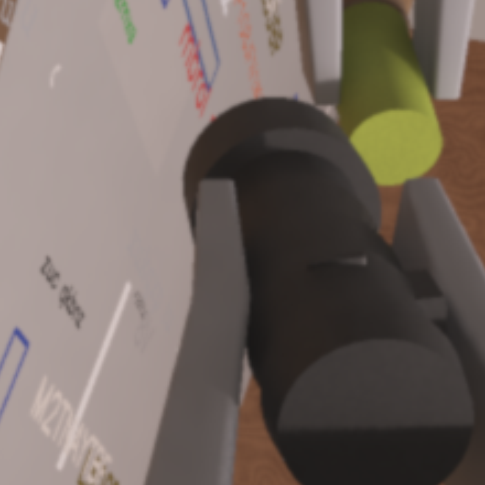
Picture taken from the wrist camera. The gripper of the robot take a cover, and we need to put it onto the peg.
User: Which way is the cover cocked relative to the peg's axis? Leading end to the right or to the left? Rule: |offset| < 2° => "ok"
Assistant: Left

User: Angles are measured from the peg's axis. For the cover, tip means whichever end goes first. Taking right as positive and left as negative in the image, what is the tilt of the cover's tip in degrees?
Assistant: -7°

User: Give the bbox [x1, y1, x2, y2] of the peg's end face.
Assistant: [346, 109, 441, 184]

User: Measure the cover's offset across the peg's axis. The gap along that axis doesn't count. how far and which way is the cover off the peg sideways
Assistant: 19.1 mm left

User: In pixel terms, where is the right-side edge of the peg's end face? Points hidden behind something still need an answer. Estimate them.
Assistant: [441, 138]

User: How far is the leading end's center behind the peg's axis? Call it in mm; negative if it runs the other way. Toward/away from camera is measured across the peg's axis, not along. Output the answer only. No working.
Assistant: -11.9

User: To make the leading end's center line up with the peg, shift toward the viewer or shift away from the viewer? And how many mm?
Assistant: Away, 11.9 mm

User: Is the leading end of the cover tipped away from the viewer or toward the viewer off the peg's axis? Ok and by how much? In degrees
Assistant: Away, 19°

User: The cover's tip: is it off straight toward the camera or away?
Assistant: Away, by 19°.

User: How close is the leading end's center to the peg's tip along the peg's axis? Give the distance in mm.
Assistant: 16.7 mm

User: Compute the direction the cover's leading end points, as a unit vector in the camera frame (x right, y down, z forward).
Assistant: [0.01, -0.37, 0.93]

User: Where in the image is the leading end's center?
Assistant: [269, 181]

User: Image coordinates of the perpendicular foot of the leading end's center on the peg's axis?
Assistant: [411, 215]

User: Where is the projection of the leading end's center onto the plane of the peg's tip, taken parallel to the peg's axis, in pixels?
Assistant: [260, 114]

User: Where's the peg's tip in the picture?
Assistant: [394, 148]

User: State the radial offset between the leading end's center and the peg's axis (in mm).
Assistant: 22.5 mm
